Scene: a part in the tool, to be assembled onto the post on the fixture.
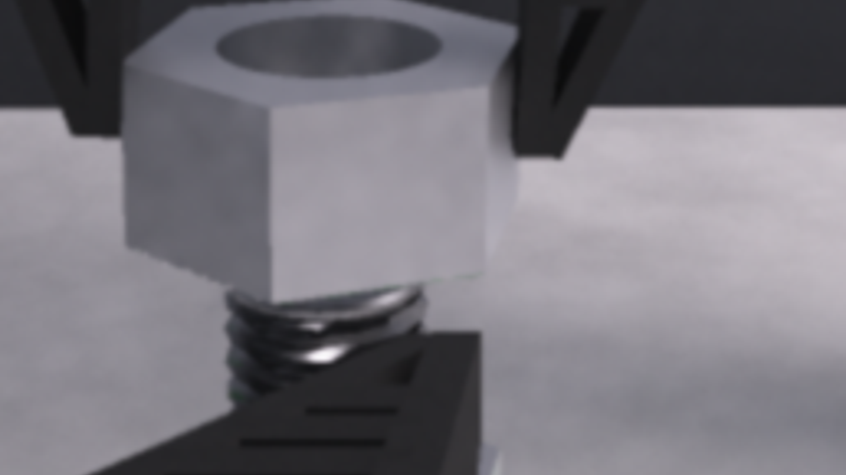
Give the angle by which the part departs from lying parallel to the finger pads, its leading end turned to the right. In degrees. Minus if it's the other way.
3.2

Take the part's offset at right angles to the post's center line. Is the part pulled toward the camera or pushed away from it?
pulled

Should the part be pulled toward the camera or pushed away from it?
pushed
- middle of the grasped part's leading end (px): (330,223)
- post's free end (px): (327,266)
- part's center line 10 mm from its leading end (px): (330,119)
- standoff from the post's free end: 8 mm
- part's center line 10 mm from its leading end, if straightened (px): (330,119)
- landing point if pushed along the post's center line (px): (330,304)
